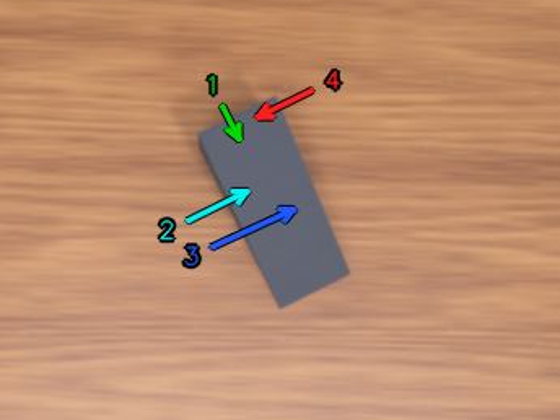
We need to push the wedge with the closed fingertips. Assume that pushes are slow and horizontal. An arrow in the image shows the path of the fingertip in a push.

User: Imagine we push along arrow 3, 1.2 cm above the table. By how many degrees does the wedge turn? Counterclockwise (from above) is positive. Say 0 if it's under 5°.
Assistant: 42
